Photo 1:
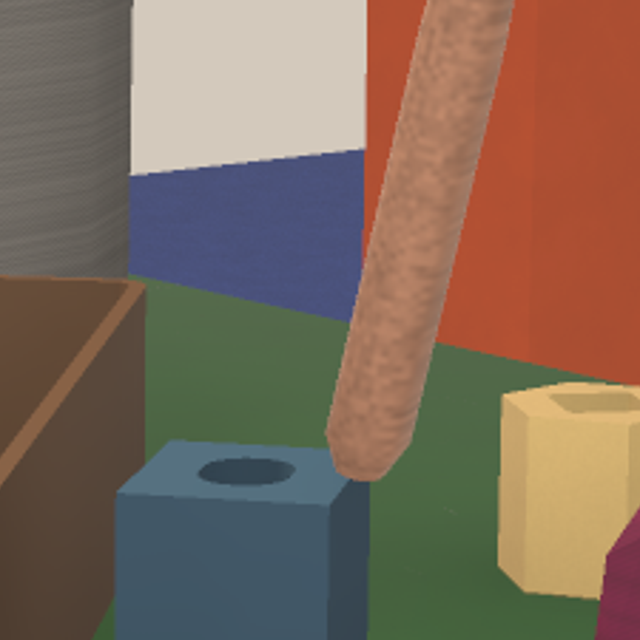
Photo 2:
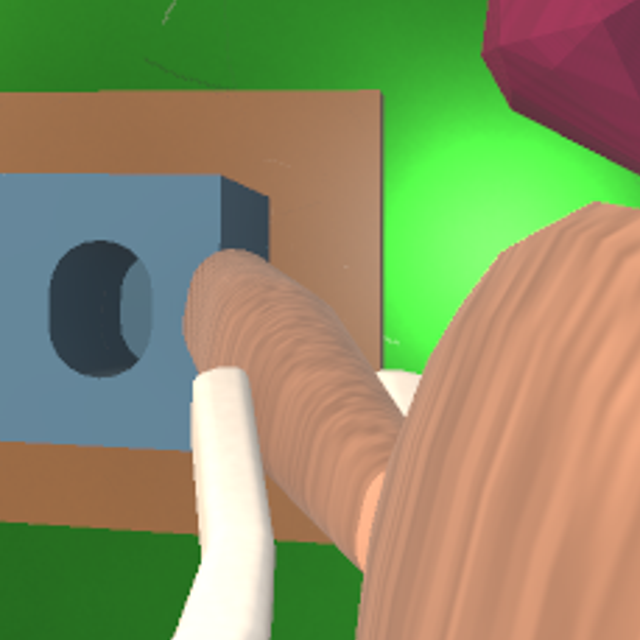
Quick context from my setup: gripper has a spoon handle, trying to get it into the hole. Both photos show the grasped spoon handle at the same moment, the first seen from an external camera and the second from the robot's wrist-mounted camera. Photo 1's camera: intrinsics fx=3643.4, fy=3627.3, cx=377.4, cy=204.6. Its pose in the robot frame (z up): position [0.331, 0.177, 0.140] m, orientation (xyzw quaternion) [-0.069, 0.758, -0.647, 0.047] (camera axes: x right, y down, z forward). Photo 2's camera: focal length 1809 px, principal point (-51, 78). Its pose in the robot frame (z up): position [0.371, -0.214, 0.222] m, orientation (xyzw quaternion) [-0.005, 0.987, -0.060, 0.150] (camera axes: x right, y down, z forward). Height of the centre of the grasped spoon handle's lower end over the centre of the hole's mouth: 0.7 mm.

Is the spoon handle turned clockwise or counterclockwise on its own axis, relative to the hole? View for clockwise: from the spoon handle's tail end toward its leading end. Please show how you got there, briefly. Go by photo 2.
Across its leading end, its midline runs from (221, 341) to (235, 271)
Matched to the hole, that would run from (228, 342) to (228, 270)
So it's rolled about 11° clockwise
Answer: Clockwise

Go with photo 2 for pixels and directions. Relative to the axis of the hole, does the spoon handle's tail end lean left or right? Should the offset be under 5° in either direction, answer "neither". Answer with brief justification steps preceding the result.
Leading end at (228, 306)
50 mm back along its center line: (279, 369)
If it were straight, that would be at (122, 306)
The difference has a component of 152.5 px right
At about 14.34 px/mm, that's 152.5 / 14.34 = 10.6 mm
Its tail end leans asin(10.6 / 50) = 12° that way, so its leading end points left
Answer: Right

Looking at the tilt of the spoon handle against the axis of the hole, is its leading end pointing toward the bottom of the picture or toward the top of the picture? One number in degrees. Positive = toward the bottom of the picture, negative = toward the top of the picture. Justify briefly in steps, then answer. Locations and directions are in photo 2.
Leading end at (228, 306)
50 mm back along its center line: (279, 369)
If it were straight, that would be at (122, 306)
The difference has a component of 63.2 px toward the bottom of the picture
At about 14.54 px/mm, that's 63.2 / 14.54 = 4.3 mm
Its tail end leans asin(4.3 / 50) = 5° that way, so its leading end points toward the top of the picture
Answer: -5

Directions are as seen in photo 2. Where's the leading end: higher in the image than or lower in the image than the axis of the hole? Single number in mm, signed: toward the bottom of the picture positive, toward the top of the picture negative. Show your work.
Leading end at (228, 306), hole at (99, 308)
Gap along the axis ≈ 0.7 mm
Pushed straight in, it lands at (229, 306)
Its miss has a component of 2.1 px toward the top of the picture
Scale that way ≈ 10.32 px/mm
Offset = 2.1 / 10.32 = 0.2 mm
Answer: -0.2

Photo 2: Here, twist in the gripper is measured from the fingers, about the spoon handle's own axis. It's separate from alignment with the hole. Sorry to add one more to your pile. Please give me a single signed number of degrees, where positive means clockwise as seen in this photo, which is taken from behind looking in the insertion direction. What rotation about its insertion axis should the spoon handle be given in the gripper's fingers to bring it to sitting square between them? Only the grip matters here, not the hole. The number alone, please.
-12

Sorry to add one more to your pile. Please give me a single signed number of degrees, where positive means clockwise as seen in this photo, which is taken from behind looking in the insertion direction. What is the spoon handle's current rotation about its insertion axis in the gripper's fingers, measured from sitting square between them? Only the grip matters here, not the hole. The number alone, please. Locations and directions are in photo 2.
12
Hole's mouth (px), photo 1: (246, 471)
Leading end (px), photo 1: (360, 470)
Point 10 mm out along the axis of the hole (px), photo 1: (248, 384)
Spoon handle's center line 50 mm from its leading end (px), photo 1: (460, 45)
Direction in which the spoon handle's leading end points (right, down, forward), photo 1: [-0.22, 0.94, 0.27]
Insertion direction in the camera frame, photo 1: [-0.02, 0.99, 0.16]
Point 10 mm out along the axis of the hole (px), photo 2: (76, 308)
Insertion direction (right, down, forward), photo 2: [0.29, 0.12, 0.95]
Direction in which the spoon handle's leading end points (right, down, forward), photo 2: [0.08, 0.04, 1.00]
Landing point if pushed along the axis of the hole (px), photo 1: (360, 476)
